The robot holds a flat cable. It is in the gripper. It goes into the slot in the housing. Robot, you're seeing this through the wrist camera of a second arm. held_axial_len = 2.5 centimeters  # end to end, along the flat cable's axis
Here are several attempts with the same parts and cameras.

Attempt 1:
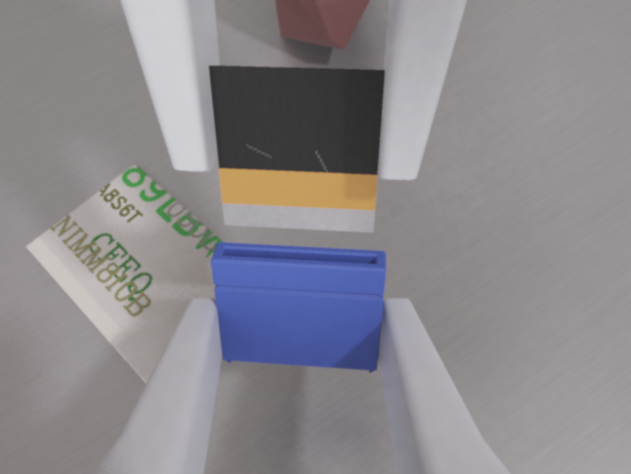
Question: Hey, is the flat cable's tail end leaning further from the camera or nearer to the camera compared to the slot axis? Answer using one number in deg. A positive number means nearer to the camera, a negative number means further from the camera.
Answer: 0
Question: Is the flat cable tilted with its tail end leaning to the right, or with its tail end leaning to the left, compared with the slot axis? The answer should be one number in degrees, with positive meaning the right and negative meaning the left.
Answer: 0
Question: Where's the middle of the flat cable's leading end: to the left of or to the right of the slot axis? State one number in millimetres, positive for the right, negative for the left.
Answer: 0
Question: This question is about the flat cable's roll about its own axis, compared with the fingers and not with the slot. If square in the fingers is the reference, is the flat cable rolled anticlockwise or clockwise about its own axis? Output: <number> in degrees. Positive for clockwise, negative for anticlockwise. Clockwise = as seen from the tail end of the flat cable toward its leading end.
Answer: 0
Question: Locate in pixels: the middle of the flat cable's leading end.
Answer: (298,227)
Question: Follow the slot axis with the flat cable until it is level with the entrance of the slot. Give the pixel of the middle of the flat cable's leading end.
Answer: (298,254)

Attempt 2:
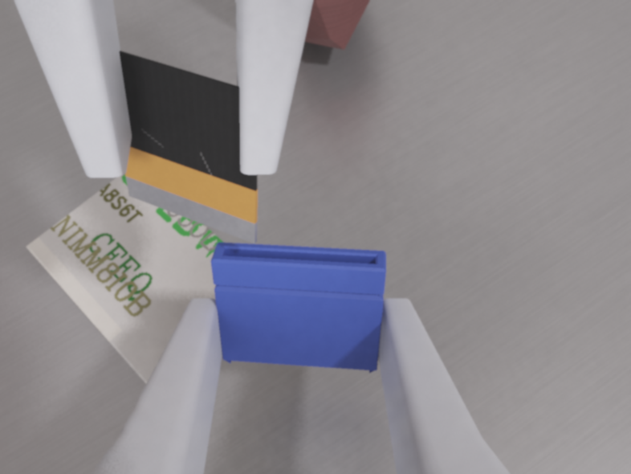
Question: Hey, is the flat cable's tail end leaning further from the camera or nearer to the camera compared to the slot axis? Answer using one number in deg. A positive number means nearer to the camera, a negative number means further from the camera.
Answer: 7
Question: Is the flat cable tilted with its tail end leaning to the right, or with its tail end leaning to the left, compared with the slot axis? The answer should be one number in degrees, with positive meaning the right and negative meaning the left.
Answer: 3
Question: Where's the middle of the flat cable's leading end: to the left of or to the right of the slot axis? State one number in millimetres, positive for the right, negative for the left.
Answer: -16
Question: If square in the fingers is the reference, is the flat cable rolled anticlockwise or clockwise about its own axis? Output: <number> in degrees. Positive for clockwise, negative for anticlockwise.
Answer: 32
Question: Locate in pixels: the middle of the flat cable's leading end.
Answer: (191,217)
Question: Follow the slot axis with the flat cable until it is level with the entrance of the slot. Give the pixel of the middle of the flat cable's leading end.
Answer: (195,248)

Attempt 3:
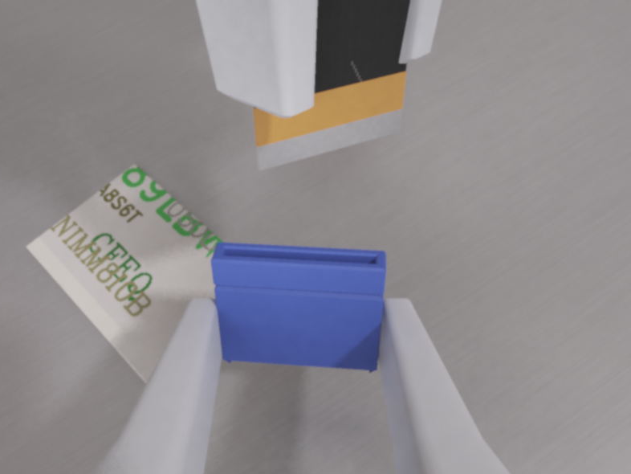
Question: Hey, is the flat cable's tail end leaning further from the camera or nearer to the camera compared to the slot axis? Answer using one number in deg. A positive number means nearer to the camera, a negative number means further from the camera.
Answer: 7
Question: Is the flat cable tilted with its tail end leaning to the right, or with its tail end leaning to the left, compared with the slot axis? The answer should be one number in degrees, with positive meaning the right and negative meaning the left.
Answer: 0
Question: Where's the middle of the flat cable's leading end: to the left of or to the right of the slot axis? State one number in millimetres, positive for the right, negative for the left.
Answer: 5
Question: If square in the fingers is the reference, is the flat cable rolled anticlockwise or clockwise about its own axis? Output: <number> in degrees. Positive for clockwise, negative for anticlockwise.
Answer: 23
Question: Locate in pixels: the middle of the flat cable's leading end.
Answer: (331,149)
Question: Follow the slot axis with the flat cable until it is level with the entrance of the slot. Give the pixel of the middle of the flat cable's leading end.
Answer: (329,241)

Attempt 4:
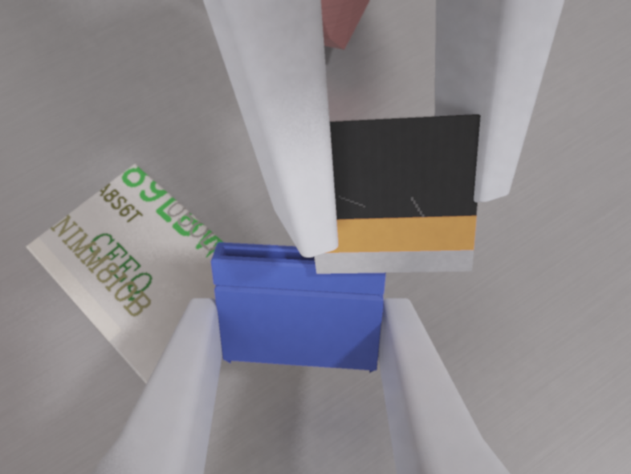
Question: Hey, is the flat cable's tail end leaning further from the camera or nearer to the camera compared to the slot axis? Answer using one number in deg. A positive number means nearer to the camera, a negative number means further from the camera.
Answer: 2
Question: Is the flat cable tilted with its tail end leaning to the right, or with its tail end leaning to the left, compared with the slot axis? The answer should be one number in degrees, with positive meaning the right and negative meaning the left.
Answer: -5
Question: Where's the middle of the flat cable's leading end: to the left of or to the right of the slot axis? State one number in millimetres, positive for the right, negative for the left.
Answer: 15
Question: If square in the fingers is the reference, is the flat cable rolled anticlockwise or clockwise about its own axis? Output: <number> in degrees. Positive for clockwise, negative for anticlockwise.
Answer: 26
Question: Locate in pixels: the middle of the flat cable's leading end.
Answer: (392,270)
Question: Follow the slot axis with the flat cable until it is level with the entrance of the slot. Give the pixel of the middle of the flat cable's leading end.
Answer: (392,277)

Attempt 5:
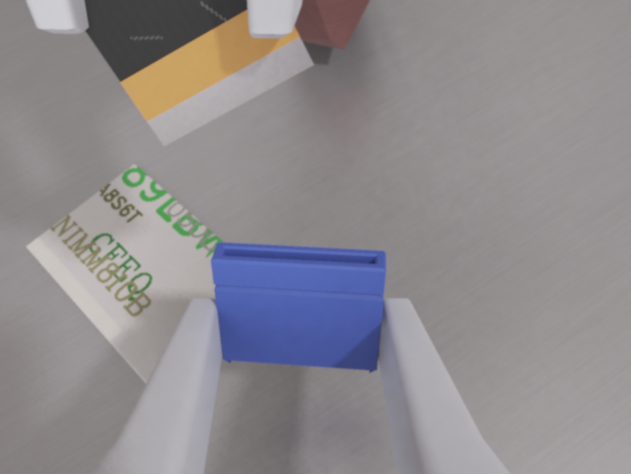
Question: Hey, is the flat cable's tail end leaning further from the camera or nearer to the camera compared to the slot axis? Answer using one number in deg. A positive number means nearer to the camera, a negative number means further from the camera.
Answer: -5
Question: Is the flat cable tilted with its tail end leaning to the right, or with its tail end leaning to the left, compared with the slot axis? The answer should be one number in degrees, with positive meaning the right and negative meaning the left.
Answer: -26
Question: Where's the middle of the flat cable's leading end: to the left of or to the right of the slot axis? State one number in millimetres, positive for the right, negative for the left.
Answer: -8
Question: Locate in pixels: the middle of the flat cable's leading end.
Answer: (237,105)
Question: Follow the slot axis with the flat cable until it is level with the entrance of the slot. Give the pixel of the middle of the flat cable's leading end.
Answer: (248,257)

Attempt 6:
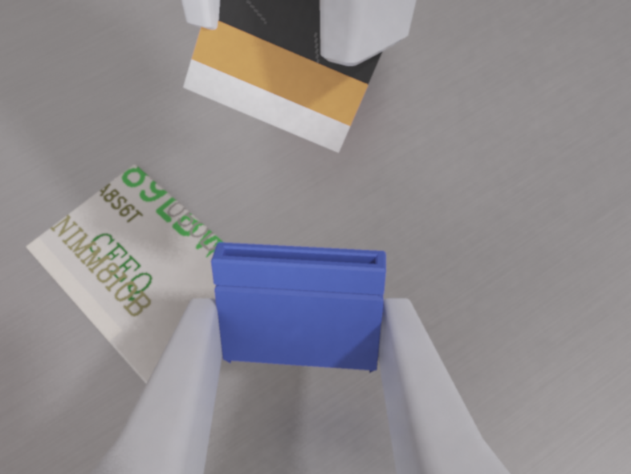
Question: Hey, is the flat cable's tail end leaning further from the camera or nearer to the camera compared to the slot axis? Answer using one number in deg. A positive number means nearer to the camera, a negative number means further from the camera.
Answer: -7
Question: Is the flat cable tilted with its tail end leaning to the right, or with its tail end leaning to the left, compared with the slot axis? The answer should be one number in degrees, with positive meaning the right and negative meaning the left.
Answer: 22
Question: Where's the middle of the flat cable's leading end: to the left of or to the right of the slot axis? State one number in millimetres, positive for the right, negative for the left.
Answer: -5
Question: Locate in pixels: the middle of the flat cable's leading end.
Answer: (261,119)
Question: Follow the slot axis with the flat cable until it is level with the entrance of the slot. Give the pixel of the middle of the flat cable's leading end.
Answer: (268,253)

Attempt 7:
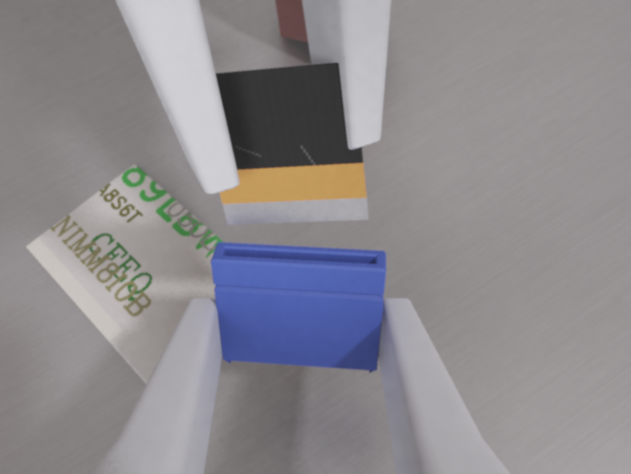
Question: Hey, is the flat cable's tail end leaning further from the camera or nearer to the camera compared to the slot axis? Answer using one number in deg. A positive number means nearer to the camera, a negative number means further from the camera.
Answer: -1
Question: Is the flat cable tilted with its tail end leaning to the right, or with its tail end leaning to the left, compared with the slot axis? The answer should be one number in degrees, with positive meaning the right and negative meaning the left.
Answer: -8
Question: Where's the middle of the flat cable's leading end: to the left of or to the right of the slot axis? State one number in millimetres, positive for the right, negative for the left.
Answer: 0
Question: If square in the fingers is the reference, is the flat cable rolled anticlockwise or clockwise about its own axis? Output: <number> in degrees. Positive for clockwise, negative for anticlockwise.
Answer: 30
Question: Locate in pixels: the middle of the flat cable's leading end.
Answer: (296,220)
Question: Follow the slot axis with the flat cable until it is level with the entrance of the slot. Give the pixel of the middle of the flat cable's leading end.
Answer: (297,240)

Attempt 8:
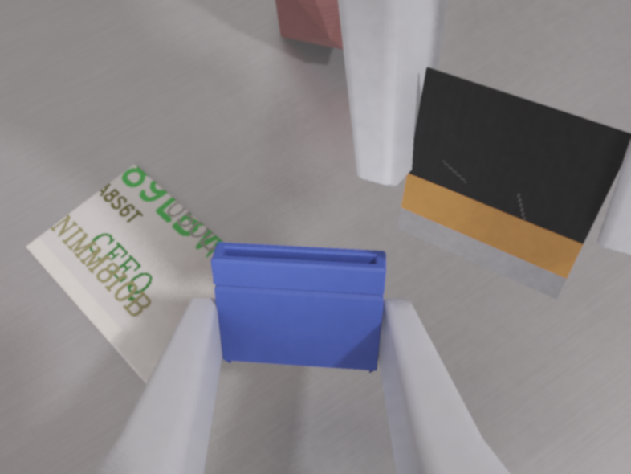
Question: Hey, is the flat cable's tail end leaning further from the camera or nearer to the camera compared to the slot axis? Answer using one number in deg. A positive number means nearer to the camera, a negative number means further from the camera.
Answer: 9
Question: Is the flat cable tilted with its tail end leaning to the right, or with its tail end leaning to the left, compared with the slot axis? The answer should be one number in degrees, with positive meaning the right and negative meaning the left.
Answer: 3
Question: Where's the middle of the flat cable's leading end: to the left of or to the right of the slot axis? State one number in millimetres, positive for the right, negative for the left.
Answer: 25
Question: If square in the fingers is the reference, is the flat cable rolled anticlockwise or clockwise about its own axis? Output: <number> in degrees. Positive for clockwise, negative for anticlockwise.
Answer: 3
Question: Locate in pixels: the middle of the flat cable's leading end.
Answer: (473,260)
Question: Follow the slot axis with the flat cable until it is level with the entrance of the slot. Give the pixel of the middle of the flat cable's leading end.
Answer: (465,303)
